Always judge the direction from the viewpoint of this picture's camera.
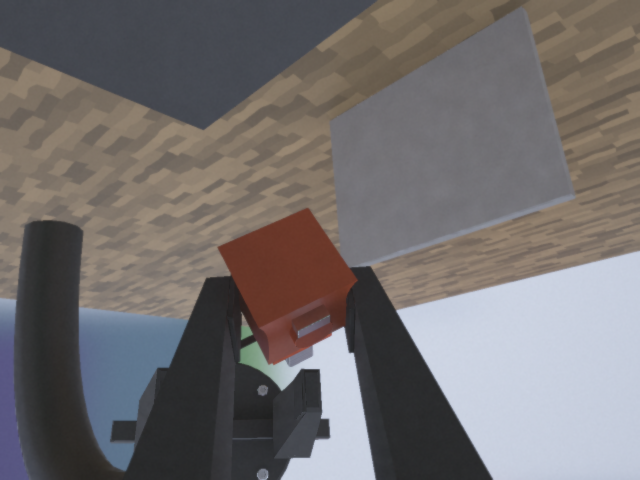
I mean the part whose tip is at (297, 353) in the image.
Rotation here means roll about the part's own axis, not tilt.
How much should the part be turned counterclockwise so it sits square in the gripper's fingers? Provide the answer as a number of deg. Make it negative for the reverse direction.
-23
